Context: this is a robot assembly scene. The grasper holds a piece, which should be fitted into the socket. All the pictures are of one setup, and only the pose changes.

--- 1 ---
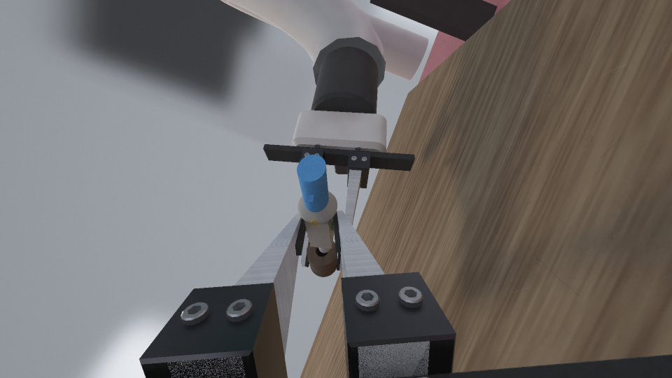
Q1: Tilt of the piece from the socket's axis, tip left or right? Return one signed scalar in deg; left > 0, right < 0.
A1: -1
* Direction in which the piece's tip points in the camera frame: [0.03, 0.60, 0.80]

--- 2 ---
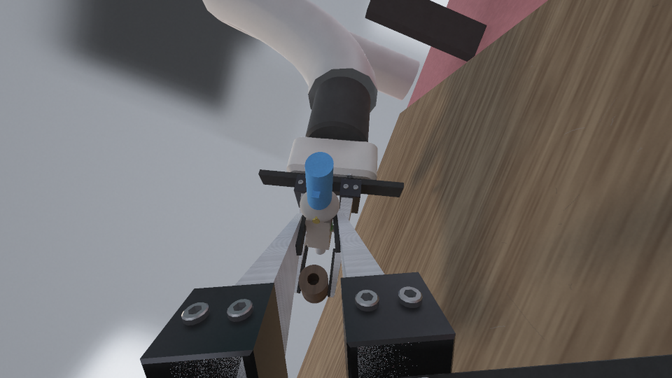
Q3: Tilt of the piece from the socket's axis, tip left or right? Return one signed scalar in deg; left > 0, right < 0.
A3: 2
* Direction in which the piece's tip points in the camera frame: [-0.05, 0.63, 0.77]

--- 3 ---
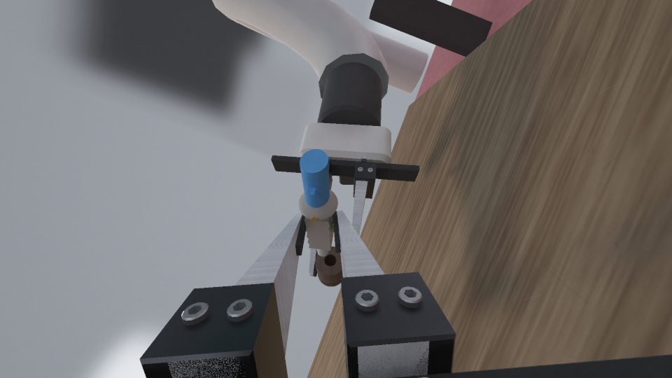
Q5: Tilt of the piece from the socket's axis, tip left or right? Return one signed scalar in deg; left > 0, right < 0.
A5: 1
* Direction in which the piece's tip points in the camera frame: [0.01, 0.66, 0.75]

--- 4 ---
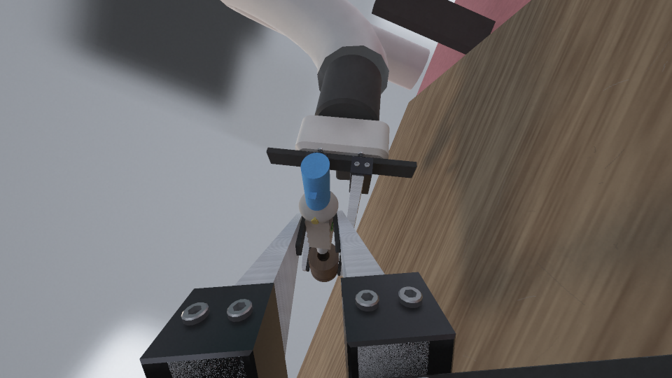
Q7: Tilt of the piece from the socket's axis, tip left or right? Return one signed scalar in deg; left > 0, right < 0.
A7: 0
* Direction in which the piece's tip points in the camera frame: [-0.01, 0.62, 0.78]

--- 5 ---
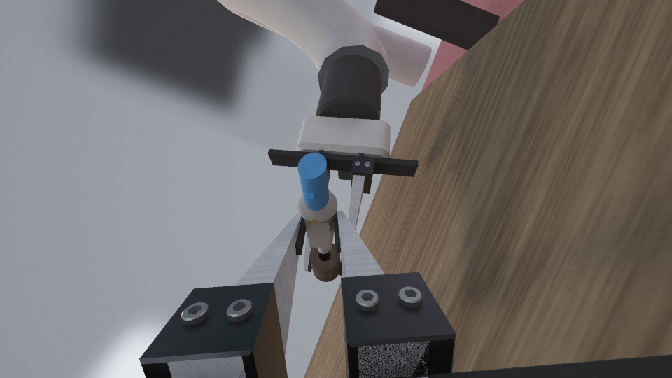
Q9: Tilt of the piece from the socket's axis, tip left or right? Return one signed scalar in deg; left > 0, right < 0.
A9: 0
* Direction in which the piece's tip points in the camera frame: [0.02, 0.62, 0.78]

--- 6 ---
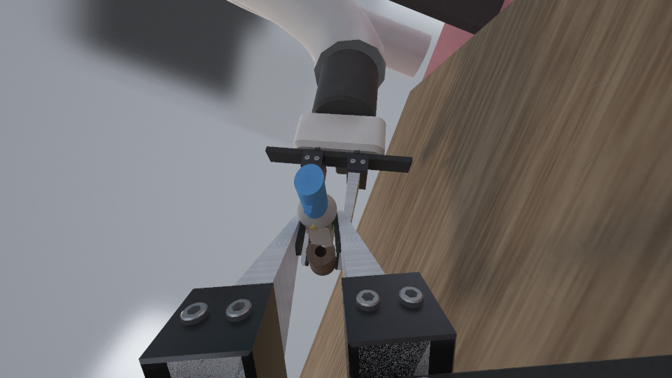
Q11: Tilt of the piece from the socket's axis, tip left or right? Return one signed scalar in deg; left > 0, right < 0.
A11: -2
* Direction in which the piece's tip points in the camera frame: [0.05, 0.50, 0.86]

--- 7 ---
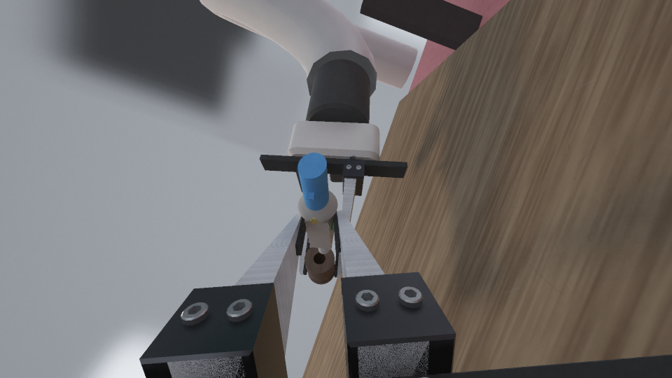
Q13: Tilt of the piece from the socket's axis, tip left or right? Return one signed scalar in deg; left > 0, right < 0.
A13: 0
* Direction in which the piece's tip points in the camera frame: [0.02, 0.62, 0.78]
